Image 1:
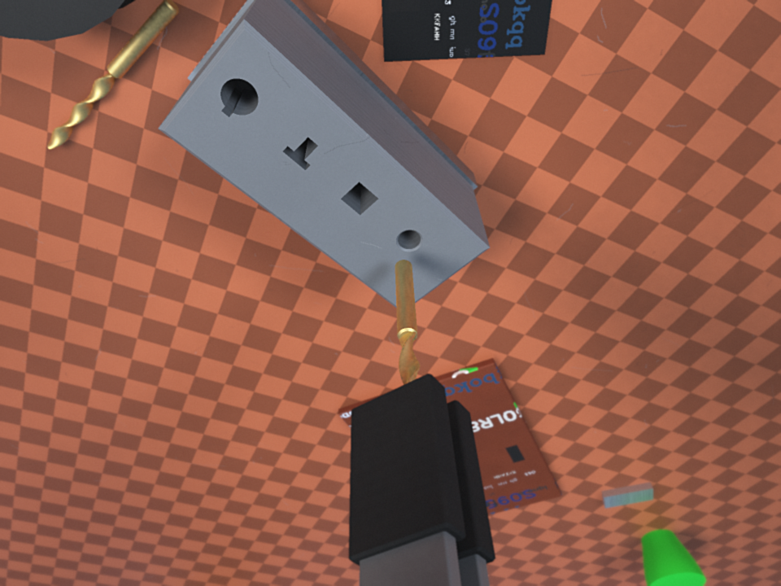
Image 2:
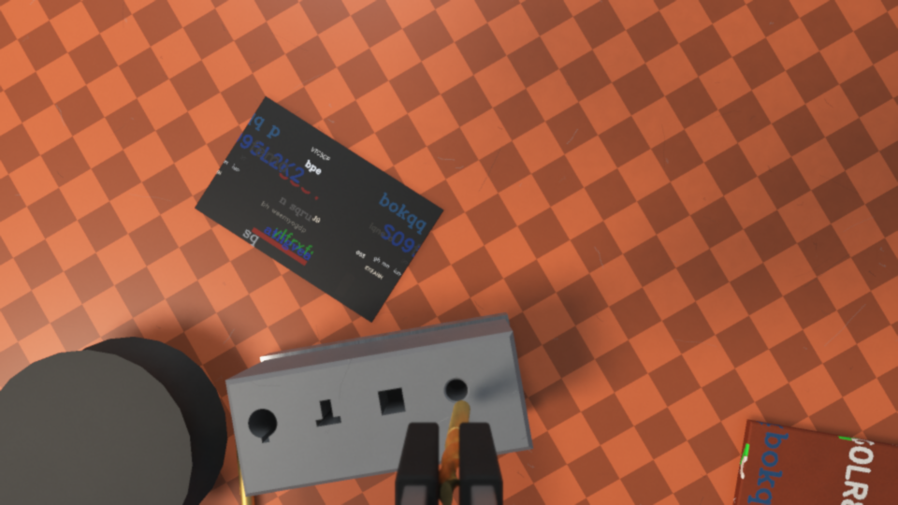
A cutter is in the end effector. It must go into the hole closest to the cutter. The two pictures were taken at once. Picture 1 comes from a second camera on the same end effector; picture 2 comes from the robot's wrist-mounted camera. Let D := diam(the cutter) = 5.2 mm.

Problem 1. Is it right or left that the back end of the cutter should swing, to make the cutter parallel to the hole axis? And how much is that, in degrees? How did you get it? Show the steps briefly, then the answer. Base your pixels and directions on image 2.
Leading end at [461, 408]
50 mm back along its center line: [452, 460]
If it were straight, that would be at [461, 462]
The difference has a component of 8.2 px left
At about 4.42 px/mm, that's 8.2 / 4.42 = 1.9 mm
Its back end leans asin(1.9 / 50) = 2° that way, so its leading end points right
=> 2° right
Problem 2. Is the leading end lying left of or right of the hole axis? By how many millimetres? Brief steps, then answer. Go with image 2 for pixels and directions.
Leading end at [461, 408], hole at [456, 390]
Gap along the axis ≈ 8.1 mm
Pushed straight in, it lands at [462, 402]
Its miss has a component of 5.3 px right
Scale that way ≈ 3.13 px/mm
Offset = 5.3 / 3.13 = 1.7 mm
=> 1.7 mm right
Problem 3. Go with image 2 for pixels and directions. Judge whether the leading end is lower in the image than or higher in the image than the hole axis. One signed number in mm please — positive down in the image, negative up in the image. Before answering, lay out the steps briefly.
Leading end at [461, 408], hole at [456, 390]
Gap along the axis ≈ 8.1 mm
Pushed straight in, it lands at [462, 402]
Its miss has a component of 11.8 px down in the image
Scale that way ≈ 3.13 px/mm
Offset = 11.8 / 3.13 = 3.8 mm
=> 3.8
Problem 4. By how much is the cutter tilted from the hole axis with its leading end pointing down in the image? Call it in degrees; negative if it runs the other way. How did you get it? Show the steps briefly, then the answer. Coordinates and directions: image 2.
Leading end at [461, 408]
50 mm back along its center line: [452, 460]
If it were straight, that would be at [461, 462]
The difference has a component of 2.1 px up in the image
At about 4.43 px/mm, that's 2.1 / 4.43 = 0.5 mm
Its back end leans asin(0.5 / 50) = 1° that way, so its leading end points down in the image
=> 1
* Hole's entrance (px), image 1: [409, 240]
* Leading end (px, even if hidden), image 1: [403, 265]
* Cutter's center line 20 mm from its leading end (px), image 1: [405, 307]
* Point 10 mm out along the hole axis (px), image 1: [411, 260]
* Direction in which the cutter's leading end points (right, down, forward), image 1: [-0.02, -0.61, 0.79]
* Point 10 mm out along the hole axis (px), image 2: [456, 397]
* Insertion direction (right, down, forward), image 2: [0.02, 0.01, 1.00]
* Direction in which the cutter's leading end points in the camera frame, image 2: [0.06, 0.02, 1.00]
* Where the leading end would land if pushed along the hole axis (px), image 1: [402, 250]
